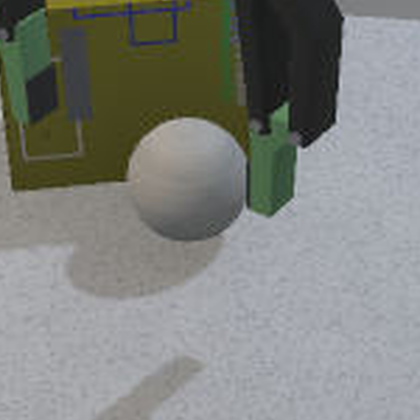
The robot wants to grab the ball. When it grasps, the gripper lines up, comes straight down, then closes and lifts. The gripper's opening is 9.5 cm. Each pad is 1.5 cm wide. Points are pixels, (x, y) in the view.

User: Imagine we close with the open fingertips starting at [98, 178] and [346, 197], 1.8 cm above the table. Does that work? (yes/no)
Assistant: yes
